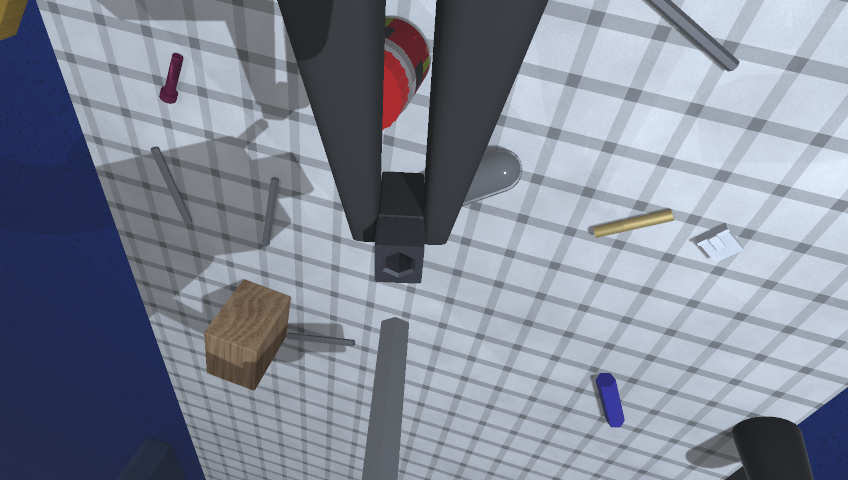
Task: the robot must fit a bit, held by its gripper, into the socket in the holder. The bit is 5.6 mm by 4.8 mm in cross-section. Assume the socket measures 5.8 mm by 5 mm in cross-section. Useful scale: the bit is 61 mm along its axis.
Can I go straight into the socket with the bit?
Not yet. Tilt the bit's rear end 2° right, pivoting on its tip. Move the bit 2.5 mm towards the camera. Then push it straight in.

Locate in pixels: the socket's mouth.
[398, 265]

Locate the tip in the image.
[395, 324]

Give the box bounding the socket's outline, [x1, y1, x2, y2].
[385, 254, 412, 274]

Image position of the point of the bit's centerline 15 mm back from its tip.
[387, 405]

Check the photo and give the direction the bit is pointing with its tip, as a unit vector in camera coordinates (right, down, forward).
[0.04, -0.70, 0.71]

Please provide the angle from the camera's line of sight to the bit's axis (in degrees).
55

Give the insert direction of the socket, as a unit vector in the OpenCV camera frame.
[0.00, -0.69, 0.73]

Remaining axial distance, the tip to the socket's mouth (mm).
12.2 mm

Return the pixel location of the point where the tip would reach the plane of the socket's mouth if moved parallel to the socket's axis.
[397, 274]

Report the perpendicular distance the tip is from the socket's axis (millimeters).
2.5
